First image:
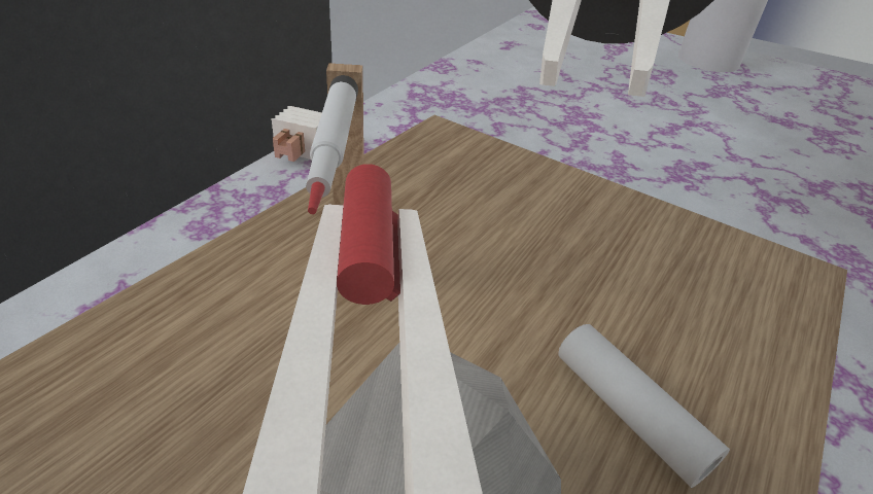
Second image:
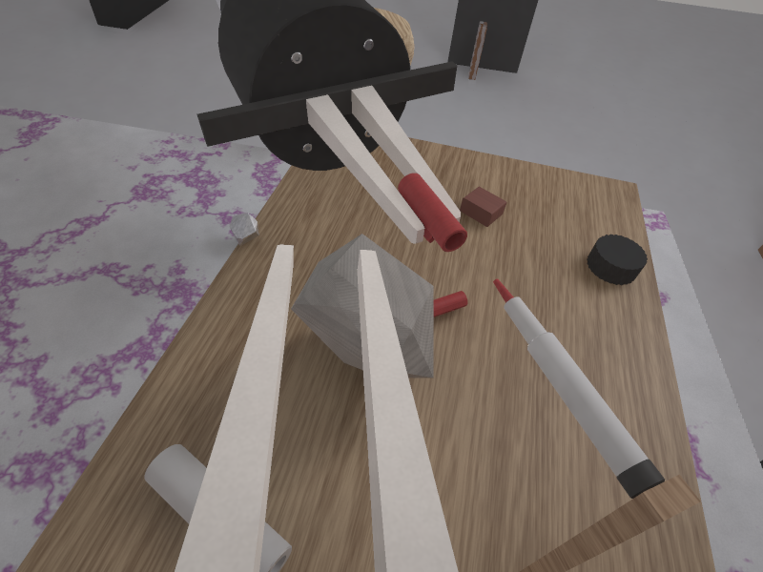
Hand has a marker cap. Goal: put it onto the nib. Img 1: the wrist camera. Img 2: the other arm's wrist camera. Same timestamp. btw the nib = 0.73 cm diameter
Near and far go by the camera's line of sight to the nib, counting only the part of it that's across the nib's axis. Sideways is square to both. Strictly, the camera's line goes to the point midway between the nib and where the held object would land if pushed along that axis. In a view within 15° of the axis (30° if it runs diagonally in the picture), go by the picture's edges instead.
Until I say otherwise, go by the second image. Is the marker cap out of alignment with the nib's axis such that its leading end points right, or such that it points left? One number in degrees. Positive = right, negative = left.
3
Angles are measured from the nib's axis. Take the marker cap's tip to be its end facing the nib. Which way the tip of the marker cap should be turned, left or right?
It should be turned to the left.
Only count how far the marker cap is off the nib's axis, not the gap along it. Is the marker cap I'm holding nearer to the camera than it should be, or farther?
It's nearer than it should be.
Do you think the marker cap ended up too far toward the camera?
Yes
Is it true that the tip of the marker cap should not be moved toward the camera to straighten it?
No
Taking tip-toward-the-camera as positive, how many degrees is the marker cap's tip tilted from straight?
-2 degrees
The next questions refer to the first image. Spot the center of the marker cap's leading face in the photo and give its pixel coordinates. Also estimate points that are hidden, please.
[368, 183]
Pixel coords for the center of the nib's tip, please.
[312, 210]
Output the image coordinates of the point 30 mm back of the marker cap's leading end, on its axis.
[365, 271]
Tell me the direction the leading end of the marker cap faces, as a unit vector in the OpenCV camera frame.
[-0.08, -0.63, 0.77]
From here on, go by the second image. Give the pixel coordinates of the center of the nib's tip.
[495, 280]
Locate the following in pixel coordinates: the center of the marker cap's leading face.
[455, 241]
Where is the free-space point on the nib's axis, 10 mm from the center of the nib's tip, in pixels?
[481, 261]
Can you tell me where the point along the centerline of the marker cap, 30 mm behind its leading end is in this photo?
[414, 189]
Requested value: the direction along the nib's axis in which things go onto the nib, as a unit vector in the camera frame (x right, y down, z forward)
[0.37, 0.71, -0.59]
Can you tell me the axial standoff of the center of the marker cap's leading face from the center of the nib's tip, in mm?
9.7 mm
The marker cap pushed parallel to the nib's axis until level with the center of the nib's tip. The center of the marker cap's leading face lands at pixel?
[468, 260]
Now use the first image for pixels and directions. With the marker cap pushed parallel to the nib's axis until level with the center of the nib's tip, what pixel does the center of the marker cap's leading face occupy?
[371, 161]
